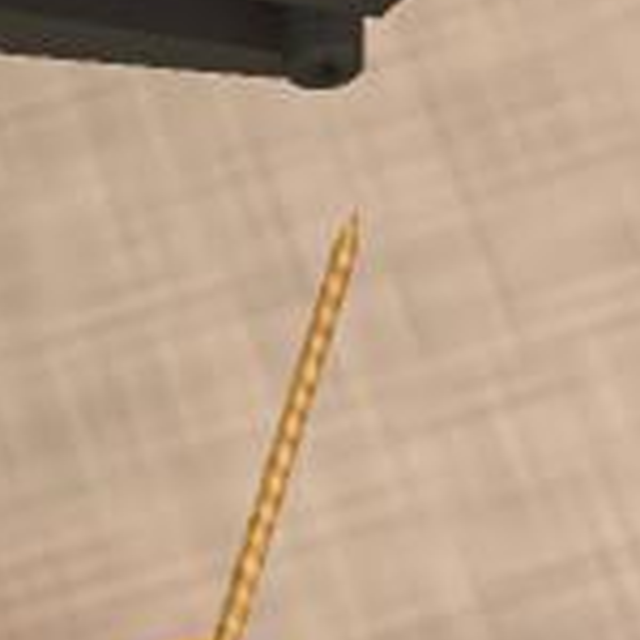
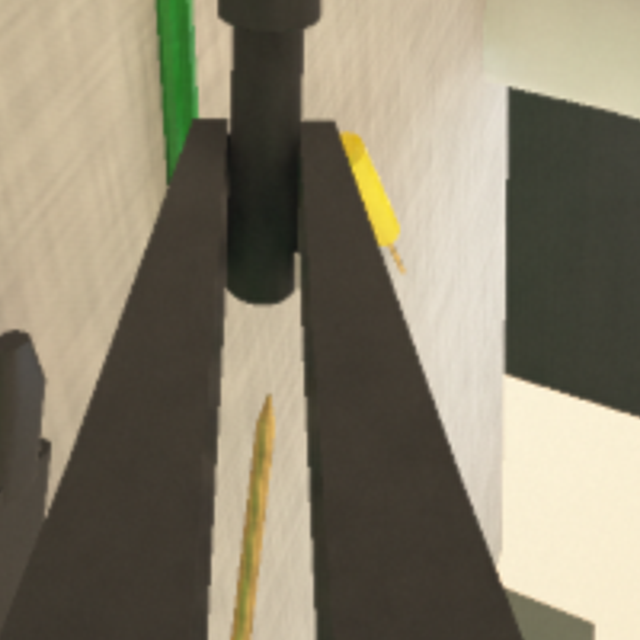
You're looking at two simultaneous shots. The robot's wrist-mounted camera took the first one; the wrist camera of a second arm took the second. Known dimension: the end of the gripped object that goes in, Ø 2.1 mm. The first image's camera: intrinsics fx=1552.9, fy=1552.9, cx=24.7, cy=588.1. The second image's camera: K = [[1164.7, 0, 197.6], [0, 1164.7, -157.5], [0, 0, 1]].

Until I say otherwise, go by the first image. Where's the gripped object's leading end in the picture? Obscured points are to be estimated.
[357, 212]

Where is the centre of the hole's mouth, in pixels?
[323, 71]

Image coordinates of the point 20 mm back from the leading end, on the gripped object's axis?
[290, 430]

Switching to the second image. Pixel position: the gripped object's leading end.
[269, 393]

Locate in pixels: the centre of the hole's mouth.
[260, 288]

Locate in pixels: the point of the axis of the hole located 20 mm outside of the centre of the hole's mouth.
[254, 467]

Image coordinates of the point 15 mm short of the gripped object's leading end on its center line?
[251, 545]

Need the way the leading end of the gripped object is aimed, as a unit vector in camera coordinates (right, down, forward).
[0.13, -0.99, 0.11]

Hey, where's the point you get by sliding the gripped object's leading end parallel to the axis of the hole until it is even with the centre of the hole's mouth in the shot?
[273, 277]

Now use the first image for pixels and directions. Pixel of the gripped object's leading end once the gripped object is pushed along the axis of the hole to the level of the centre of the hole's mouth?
[353, 69]

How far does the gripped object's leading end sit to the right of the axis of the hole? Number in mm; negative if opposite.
3

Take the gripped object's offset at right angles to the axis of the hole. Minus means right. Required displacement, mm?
3 mm

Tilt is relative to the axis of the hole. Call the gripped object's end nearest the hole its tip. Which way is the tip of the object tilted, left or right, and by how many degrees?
Right, 16 degrees

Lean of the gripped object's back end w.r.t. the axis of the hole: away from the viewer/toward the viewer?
Toward
